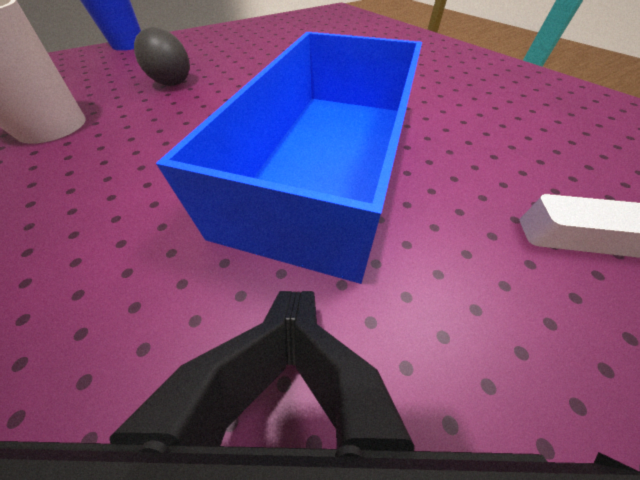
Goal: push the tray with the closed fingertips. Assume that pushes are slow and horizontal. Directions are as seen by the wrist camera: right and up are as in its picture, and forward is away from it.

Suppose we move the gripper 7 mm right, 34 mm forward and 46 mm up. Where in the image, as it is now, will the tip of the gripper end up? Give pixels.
(314, 218)

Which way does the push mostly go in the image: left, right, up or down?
up

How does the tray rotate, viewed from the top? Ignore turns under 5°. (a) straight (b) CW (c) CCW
a
